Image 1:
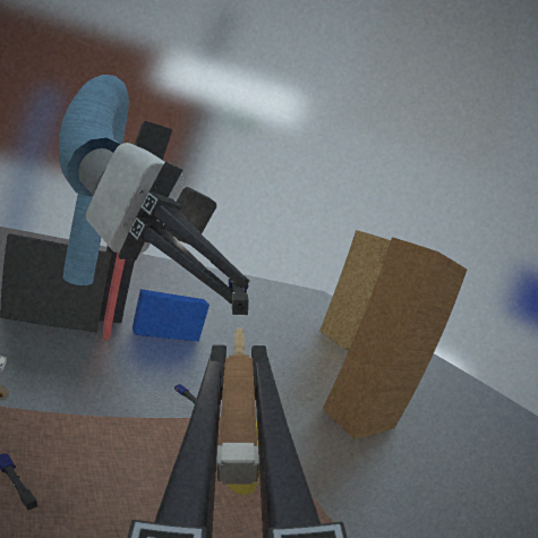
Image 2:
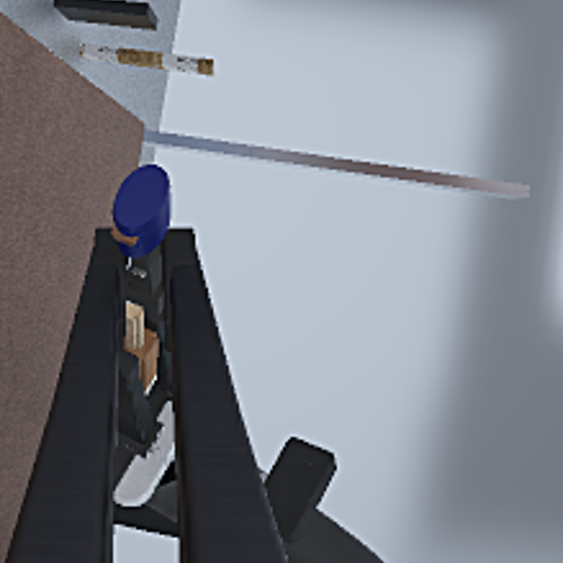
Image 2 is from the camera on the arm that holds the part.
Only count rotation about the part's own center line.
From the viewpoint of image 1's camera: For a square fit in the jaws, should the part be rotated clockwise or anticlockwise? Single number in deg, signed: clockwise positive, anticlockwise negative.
27
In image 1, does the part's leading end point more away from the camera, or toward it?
toward
